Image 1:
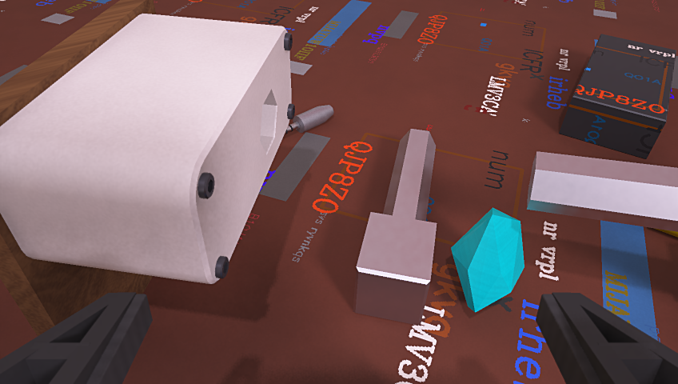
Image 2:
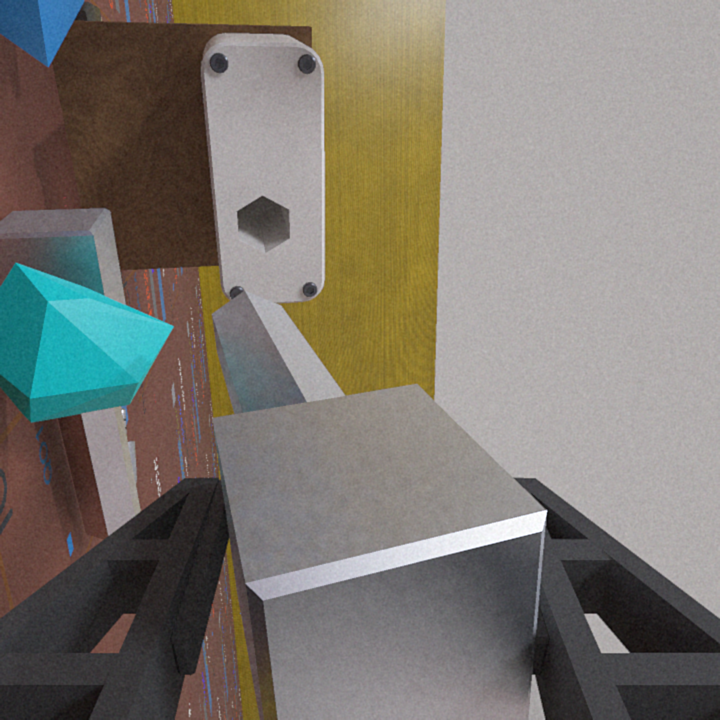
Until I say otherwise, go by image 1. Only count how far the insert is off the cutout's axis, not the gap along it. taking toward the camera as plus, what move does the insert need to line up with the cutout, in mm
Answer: +3 mm
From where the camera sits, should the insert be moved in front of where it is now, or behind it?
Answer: in front
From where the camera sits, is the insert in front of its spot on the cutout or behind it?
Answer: behind
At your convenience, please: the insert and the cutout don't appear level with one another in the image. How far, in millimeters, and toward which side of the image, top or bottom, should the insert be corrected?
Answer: Toward the top, 8 mm
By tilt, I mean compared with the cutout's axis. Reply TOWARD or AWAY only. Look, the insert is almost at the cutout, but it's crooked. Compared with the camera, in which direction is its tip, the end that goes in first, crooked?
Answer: AWAY
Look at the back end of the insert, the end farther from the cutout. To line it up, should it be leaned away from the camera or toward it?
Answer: Away
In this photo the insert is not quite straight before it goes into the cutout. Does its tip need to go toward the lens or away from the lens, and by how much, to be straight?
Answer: Toward the lens, 11.3°
